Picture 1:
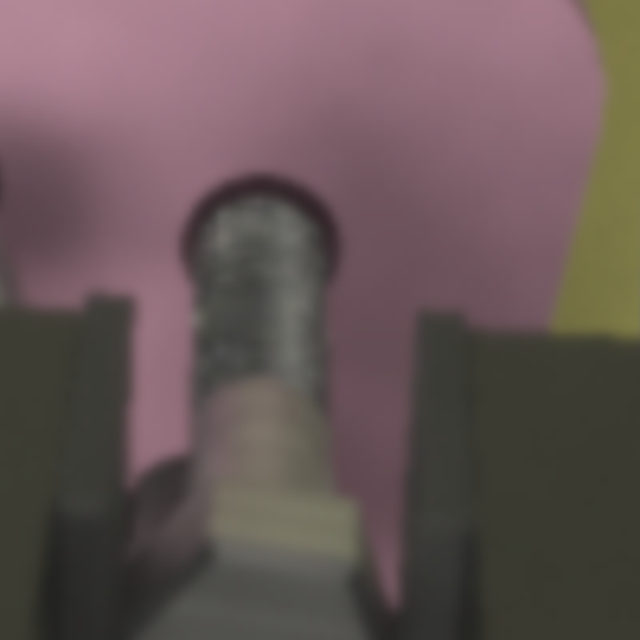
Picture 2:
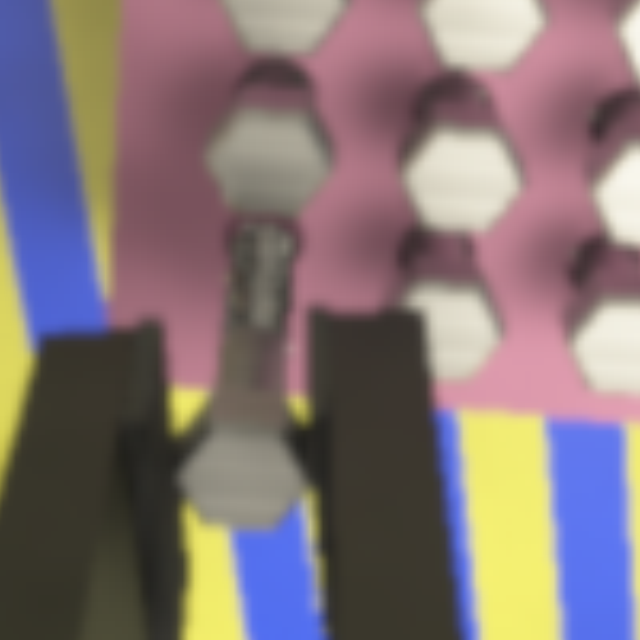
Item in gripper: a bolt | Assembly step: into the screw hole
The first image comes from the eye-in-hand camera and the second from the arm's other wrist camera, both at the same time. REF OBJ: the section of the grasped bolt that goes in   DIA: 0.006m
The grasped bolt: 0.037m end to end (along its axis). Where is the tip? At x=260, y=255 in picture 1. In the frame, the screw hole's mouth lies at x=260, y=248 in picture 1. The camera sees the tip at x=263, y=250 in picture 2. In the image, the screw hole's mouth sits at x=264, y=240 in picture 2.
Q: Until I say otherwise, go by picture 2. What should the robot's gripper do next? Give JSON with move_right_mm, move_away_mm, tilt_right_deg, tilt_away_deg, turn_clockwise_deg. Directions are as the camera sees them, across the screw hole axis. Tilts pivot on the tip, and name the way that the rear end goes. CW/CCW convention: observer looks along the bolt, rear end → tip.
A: {"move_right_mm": -0.1, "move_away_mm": -0.2, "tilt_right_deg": 0, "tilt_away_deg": 0, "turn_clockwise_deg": 0}
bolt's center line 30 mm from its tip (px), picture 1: x=258, y=573
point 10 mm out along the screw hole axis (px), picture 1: x=259, y=341
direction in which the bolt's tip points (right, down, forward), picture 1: [-0.06, -0.33, 0.94]
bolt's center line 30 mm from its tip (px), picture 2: x=247, y=429
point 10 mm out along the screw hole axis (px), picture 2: x=259, y=292
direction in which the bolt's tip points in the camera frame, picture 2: [-0.01, -0.40, 0.92]
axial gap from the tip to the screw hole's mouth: 1.4 mm
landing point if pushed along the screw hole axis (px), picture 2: x=264, y=242
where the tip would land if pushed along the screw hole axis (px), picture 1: x=260, y=243
